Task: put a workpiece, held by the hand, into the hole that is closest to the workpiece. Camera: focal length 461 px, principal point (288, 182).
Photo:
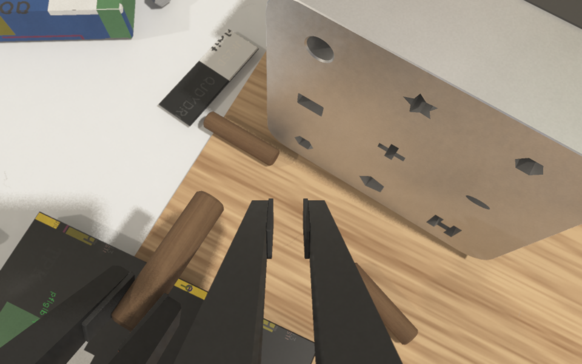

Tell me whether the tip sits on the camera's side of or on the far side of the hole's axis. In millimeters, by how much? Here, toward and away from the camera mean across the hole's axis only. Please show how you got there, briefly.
Tip at (211, 198), hole at (319, 49)
Gap along the axis ≈ 62.8 mm
Pushed straight in, it lands at (317, 54)
Its miss has a component of 4.6 px away from the camera
Scale that way ≈ 1.61 px/mm
Offset = 4.6 / 1.61 = 2.9 mm
Answer: Far side, 2.9 mm

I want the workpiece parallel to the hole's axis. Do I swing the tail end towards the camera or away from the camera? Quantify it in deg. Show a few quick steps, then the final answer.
If it were straight, the workpiece would be seen about 80° from end-on
It's seen about 78° from end-on
Its tail end leans 80 - 78 = 2° towards the camera, so its tip points away from the camera
Answer: Away, 2°

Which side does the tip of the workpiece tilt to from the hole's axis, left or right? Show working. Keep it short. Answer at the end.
Tip at (211, 198)
30 mm back along its center line: (153, 284)
If it were straight, that would be at (150, 282)
The difference has a component of 3.9 px right
At about 3.51 px/mm, that's 3.9 / 3.51 = 1.1 mm
Its tail end leans asin(1.1 / 30) = 2° that way, so its tip points left
Answer: Left

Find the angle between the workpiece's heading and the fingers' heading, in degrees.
25°

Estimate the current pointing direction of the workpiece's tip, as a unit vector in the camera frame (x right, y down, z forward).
[0.50, -0.80, 0.32]
